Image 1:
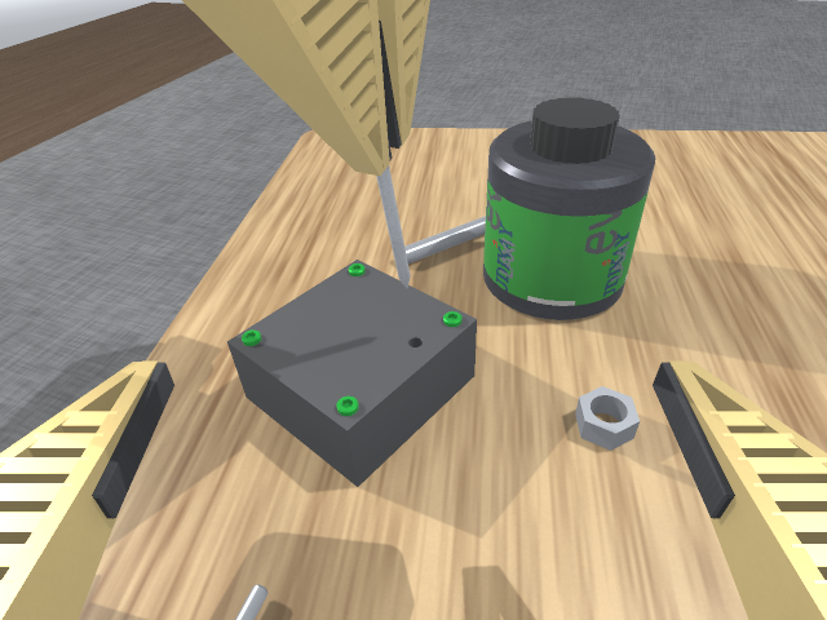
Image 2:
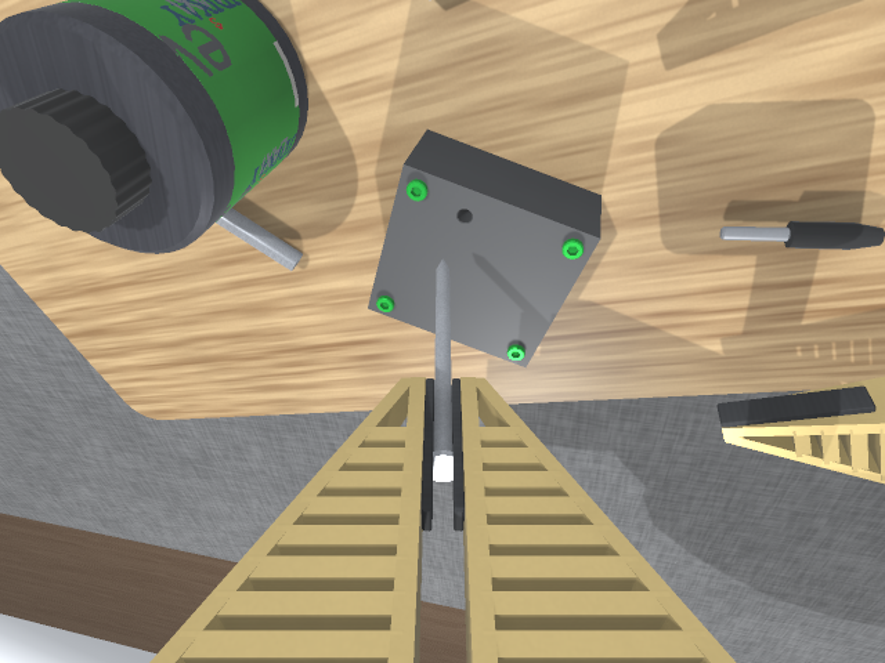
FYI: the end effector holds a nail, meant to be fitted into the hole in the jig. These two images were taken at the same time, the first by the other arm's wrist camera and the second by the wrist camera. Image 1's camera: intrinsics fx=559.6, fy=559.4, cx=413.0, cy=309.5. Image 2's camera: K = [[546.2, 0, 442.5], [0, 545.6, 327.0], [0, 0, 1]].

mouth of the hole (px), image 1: [415, 342]
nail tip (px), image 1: [406, 288]
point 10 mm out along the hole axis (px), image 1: [414, 316]
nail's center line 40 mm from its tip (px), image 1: [383, 176]
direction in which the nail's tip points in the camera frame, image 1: [0.12, 0.61, 0.78]
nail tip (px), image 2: [443, 259]
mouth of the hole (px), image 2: [464, 216]
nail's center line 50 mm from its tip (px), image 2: [443, 405]
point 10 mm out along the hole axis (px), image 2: [457, 234]
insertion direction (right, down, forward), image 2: [0.22, -0.63, 0.74]
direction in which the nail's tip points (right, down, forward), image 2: [0.00, -0.64, 0.77]
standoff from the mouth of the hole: 18 mm
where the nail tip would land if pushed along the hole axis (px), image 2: [457, 224]
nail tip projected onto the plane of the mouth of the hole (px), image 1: [409, 335]
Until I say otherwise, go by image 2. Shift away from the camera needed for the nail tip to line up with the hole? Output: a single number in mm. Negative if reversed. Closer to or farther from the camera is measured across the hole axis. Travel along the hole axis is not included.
-3
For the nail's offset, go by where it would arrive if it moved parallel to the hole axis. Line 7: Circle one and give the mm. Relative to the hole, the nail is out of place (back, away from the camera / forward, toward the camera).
Back, away from the camera, 3 mm
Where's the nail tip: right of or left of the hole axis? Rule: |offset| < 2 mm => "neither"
neither
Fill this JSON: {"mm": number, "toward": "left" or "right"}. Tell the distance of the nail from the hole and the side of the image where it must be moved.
{"mm": 1, "toward": "right"}
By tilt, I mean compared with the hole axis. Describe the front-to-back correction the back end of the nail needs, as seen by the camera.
Leaning away from the camera
